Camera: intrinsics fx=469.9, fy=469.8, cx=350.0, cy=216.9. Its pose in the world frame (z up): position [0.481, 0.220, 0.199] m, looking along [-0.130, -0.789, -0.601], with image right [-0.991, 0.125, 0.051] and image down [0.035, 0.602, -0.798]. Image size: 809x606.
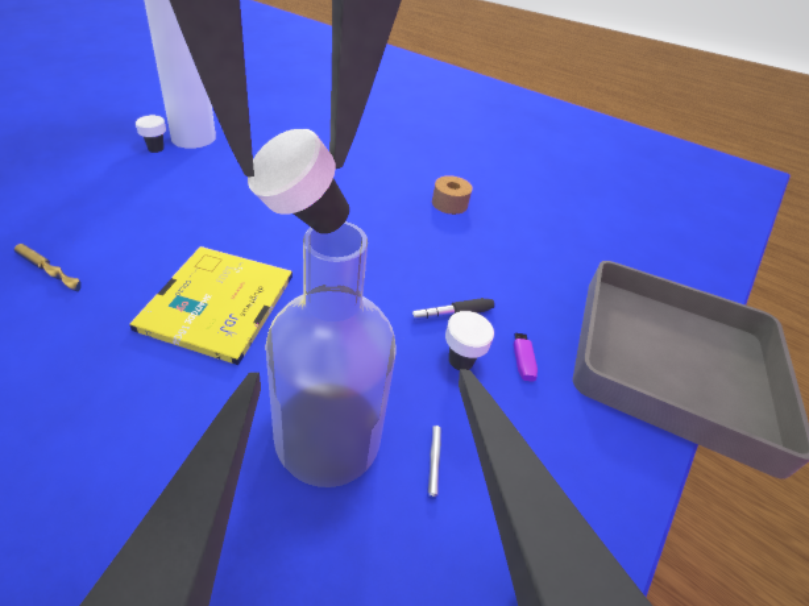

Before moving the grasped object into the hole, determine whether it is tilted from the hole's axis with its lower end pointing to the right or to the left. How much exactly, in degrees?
29.8° right
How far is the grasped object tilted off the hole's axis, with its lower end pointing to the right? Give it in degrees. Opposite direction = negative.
29.8
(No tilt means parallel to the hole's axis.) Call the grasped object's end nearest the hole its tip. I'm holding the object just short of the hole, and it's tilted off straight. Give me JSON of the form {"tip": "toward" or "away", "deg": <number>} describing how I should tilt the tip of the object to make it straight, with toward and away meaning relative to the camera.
{"tip": "toward", "deg": 15.7}
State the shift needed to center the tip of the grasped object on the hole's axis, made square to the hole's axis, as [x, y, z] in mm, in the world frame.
[-2.1, 0.9, 0.0]
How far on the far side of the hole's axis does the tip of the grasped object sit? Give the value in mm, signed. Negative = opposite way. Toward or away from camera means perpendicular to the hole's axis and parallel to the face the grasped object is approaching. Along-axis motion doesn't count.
0.7
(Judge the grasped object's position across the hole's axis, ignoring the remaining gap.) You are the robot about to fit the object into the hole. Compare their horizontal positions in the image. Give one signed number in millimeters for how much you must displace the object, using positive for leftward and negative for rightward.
-2.2 mm
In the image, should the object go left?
No
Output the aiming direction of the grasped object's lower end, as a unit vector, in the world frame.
[-0.52, -0.17, -0.84]
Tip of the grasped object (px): (330, 215)
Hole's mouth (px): (335, 239)
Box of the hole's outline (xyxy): [308, 222, 362, 257]
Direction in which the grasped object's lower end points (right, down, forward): [0.45, 0.54, 0.71]
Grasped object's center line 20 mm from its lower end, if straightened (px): (332, 167)
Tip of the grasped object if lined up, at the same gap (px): (336, 216)
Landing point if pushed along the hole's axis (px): (329, 237)
